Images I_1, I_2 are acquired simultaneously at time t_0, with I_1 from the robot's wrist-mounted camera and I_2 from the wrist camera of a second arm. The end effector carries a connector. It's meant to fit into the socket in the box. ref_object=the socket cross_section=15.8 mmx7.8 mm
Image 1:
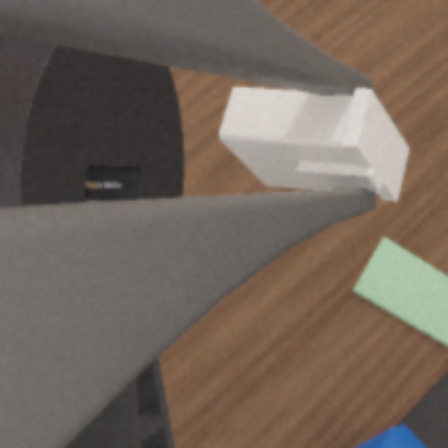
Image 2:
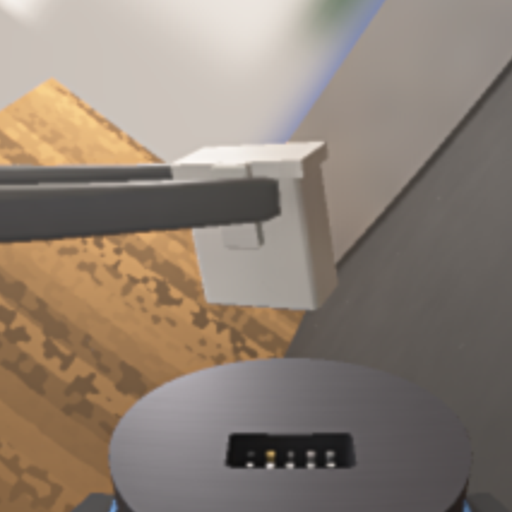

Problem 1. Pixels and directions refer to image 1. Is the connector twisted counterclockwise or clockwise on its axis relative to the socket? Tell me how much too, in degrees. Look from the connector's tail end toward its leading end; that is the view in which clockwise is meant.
Clockwise, 24 deg

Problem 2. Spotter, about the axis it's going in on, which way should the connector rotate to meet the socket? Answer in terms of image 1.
Counterclockwise

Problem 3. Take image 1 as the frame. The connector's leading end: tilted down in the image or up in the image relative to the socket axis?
Up

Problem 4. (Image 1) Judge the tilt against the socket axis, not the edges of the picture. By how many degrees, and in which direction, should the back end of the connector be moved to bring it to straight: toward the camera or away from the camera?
8°, away from the camera

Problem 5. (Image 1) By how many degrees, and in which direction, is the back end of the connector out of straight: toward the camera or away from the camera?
8°, toward the camera

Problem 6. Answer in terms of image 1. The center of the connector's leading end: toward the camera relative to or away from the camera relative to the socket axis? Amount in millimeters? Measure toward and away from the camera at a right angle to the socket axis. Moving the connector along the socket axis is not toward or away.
Toward, 2.3 mm

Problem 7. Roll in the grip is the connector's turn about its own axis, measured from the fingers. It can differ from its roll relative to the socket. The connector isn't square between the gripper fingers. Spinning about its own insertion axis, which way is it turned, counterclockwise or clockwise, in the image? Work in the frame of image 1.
clockwise
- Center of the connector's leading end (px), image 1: (249, 138)
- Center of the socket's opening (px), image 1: (114, 195)
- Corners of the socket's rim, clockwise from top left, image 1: (86, 165), (142, 167), (139, 222), (83, 227)
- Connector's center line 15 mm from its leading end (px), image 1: (358, 145)
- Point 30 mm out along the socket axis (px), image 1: (341, 203)
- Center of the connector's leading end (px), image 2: (272, 295)
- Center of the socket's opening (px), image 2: (290, 450)
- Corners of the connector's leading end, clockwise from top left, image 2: (204, 304), (232, 280), (340, 284), (318, 312)
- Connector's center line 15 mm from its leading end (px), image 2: (252, 182)
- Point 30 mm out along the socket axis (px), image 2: (290, 226)
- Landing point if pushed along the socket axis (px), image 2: (273, 415)
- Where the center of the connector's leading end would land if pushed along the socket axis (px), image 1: (109, 132)

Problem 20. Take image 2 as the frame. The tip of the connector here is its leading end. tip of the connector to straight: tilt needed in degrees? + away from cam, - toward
-2°

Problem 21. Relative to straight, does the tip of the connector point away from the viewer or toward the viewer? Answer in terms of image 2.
away

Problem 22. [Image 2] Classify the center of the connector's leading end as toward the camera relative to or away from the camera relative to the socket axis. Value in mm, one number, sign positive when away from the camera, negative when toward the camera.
8.4

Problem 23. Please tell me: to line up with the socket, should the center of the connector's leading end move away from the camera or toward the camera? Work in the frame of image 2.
Toward
